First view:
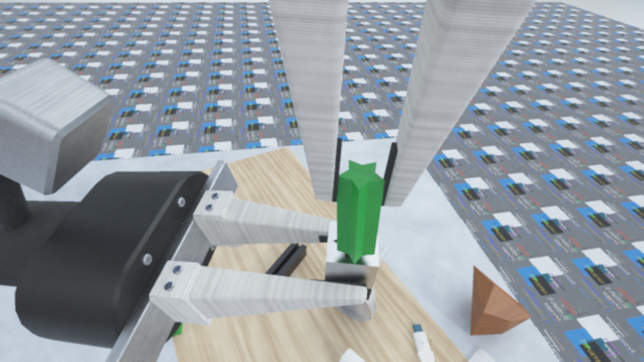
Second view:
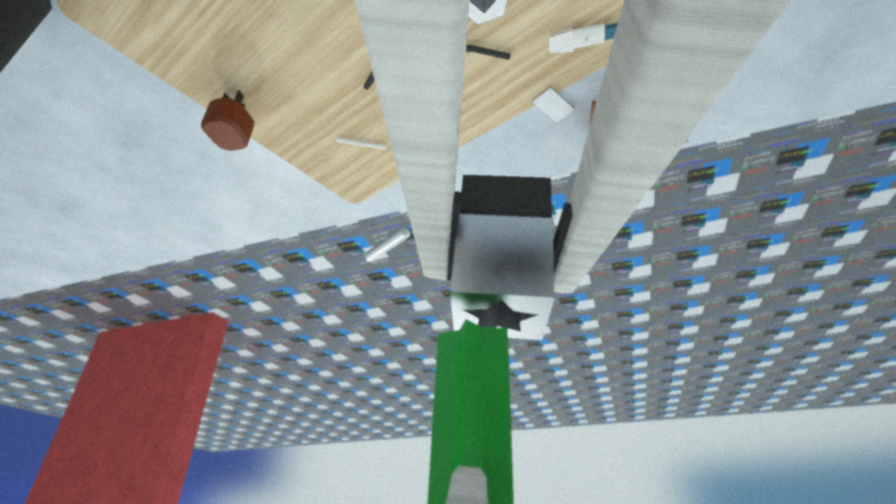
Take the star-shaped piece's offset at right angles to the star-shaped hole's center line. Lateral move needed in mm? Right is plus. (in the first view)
-2 mm
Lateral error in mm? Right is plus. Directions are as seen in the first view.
2 mm
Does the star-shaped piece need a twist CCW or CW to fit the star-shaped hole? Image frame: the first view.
It needs a 14° twist CW.
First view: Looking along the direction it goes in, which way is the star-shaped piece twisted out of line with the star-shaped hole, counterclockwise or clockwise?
It's twisted 14° counterclockwise out of line.
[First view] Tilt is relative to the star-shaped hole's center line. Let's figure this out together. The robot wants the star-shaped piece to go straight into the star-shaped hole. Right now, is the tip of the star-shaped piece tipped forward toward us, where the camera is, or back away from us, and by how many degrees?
Forward toward us, 3 degrees.
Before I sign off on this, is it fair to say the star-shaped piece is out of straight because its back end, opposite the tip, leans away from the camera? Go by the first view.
Yes
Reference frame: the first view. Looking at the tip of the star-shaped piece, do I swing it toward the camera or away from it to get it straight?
Away
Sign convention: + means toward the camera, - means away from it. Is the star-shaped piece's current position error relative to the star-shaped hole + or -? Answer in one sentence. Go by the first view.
The error is +.
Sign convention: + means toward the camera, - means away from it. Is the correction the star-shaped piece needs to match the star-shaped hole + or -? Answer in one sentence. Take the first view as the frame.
The correction is -.
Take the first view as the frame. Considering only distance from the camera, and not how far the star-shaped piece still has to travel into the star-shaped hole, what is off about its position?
It is too close to the camera
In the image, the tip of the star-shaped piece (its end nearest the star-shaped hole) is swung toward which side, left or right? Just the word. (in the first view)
right
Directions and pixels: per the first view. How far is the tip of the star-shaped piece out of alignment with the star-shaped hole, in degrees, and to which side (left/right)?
4 degrees, right
